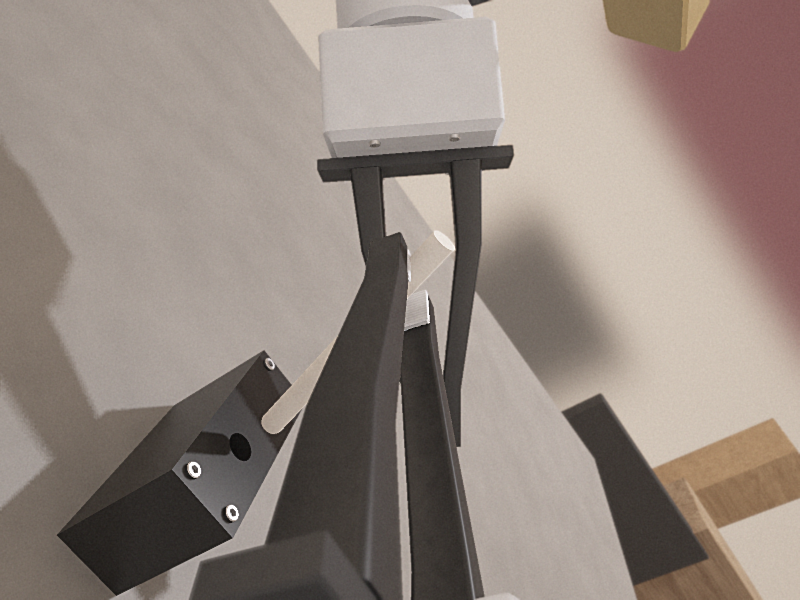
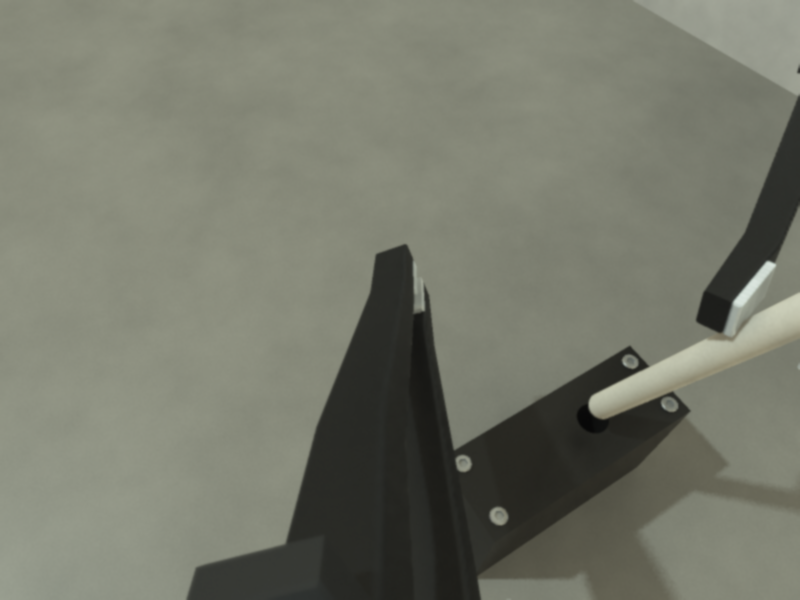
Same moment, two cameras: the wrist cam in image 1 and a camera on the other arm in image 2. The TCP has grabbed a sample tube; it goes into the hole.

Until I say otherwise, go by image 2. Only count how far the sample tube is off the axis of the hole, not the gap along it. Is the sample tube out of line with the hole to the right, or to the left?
left

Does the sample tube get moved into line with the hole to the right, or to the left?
right

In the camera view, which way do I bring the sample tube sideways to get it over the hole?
To the right

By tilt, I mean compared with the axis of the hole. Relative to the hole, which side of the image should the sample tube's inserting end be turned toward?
Right

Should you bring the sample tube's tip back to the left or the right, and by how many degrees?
The right, 11°

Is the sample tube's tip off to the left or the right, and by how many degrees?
The left, 11°

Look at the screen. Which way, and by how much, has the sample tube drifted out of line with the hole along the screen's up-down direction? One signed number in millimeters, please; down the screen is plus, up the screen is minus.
+2.1 mm

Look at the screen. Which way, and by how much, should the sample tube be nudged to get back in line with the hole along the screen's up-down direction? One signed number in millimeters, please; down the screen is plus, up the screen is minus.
-2.1 mm

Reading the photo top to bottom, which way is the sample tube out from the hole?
Toward the bottom

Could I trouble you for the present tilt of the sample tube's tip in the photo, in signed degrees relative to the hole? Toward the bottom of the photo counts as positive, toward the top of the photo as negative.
-11°

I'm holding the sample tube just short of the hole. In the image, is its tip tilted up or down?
Up
